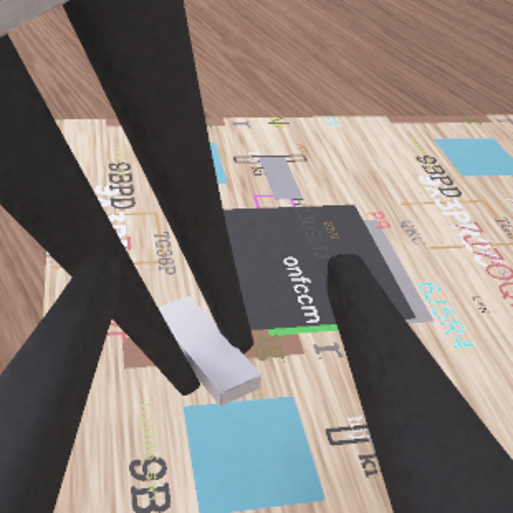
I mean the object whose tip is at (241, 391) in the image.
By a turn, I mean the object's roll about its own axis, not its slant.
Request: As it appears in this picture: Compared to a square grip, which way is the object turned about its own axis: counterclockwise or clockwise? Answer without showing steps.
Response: Clockwise
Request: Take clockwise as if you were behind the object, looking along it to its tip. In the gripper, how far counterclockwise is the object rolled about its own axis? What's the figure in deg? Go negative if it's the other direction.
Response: 20
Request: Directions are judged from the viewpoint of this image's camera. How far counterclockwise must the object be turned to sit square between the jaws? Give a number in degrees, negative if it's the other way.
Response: 20
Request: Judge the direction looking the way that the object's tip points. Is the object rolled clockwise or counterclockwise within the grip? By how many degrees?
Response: Counterclockwise, 20 deg
